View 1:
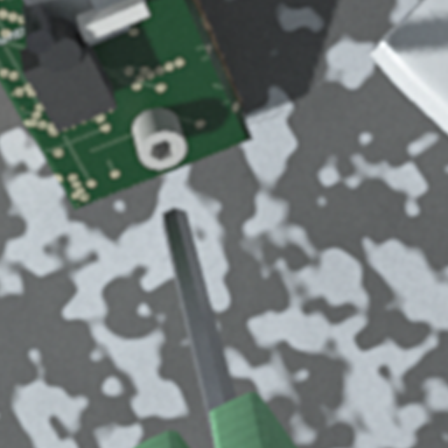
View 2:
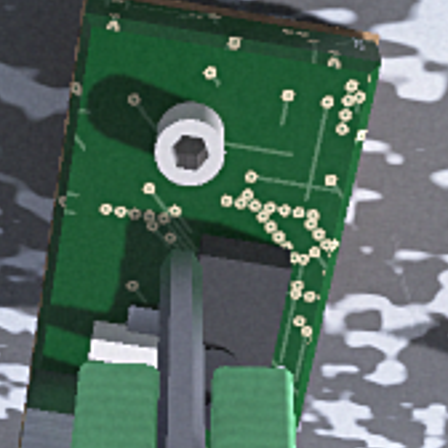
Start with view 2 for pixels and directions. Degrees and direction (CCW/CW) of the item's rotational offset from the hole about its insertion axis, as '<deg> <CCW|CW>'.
8 CCW
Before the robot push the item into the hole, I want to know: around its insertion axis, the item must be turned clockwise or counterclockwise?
Clockwise
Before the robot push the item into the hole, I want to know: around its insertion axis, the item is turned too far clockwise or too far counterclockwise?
Too far counterclockwise
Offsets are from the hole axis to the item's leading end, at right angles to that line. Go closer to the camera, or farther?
Closer.
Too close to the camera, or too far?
Too far.
